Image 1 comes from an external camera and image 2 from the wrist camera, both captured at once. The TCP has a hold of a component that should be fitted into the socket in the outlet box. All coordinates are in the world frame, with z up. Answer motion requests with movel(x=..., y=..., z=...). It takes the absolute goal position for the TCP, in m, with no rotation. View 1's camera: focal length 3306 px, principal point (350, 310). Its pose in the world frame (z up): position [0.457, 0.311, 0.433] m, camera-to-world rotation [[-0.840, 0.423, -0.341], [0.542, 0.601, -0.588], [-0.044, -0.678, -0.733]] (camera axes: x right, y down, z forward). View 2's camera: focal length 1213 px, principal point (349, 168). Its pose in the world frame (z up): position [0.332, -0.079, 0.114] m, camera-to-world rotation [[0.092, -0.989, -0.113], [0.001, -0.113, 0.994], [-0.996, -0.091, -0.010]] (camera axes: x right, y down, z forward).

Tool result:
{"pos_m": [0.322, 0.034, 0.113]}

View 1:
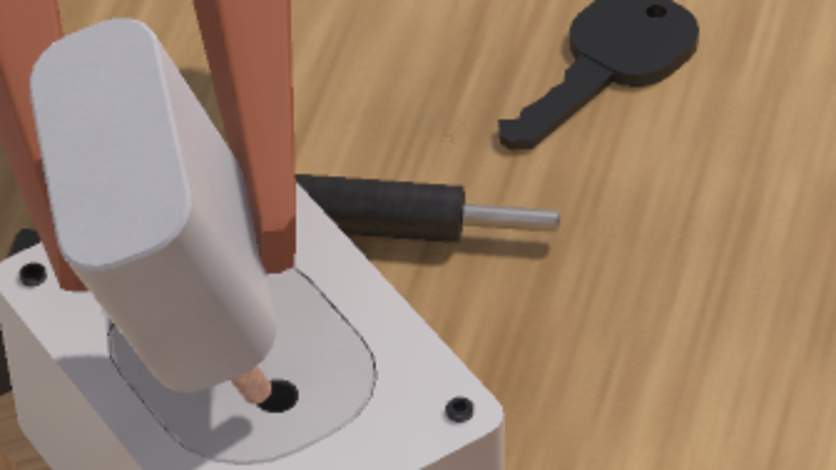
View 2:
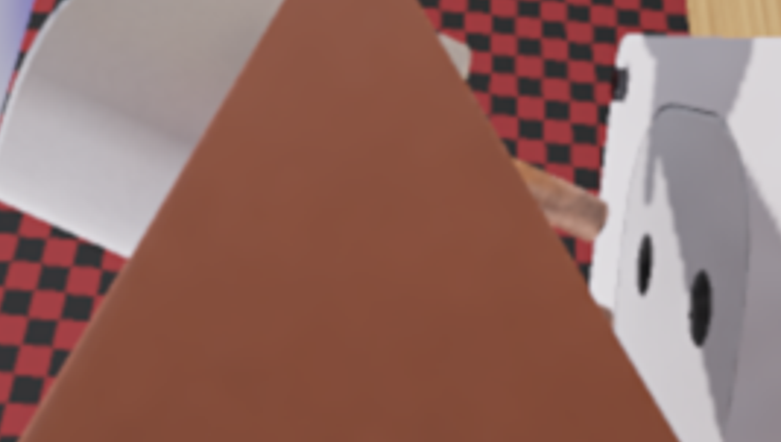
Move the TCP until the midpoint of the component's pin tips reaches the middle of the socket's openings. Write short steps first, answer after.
Now at [0.322, 0.034, 0.113]
Move by [0.000, -0.002, -0.006]
x: 0.322 + 0.000 = 0.322
y: 0.034 - 0.002 = 0.032
z: 0.113 - 0.006 = 0.107
=> movel(x=0.322, y=0.032, z=0.107)
